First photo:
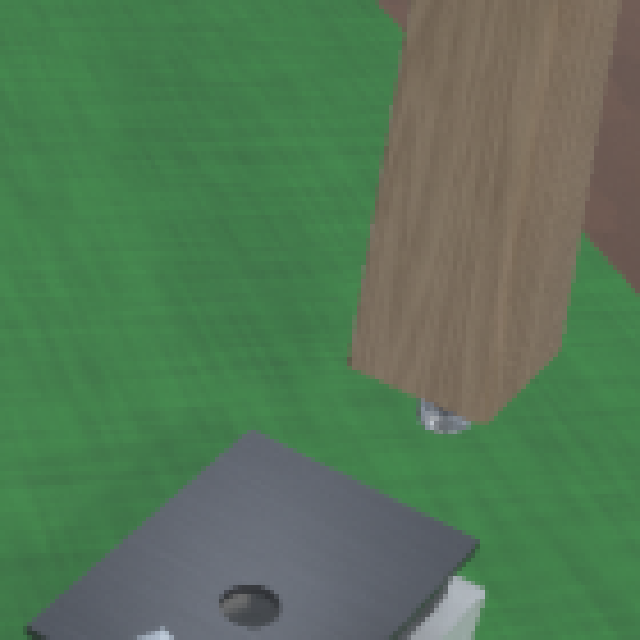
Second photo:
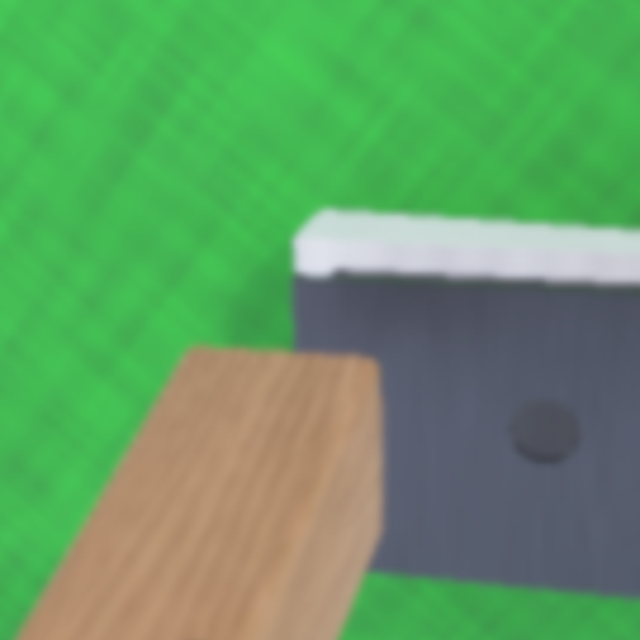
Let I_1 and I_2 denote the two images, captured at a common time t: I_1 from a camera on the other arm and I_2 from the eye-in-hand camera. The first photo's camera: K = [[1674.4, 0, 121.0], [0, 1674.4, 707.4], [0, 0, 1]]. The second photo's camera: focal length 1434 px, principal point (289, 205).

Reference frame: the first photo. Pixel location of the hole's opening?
(250, 605)

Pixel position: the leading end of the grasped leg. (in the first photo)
(443, 418)

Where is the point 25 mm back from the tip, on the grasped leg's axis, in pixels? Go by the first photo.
(469, 269)

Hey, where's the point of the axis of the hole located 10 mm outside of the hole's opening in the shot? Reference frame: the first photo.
(256, 556)

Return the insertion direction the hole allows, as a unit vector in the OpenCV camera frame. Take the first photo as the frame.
[-0.03, 0.66, 0.75]

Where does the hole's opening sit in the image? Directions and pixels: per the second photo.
(545, 432)

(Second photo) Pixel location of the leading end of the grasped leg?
(302, 403)

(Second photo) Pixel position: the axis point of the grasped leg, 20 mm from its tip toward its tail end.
(264, 481)

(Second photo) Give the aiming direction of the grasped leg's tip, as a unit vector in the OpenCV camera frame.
[0.22, -0.29, 0.93]

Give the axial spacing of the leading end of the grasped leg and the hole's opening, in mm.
24.8

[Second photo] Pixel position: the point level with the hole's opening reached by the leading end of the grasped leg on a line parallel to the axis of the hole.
(344, 331)

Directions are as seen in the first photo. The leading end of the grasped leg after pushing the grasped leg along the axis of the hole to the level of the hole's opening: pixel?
(416, 545)

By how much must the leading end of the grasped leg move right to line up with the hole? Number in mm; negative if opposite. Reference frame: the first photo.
-23.3

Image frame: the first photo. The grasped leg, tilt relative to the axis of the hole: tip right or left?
right

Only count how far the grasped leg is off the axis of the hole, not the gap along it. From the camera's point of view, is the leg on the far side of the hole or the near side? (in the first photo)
The far side

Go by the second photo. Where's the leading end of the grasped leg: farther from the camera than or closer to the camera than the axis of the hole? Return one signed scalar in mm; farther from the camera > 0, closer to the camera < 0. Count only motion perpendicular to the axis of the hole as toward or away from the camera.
-3.5

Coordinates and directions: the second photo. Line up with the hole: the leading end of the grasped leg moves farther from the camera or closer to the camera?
farther
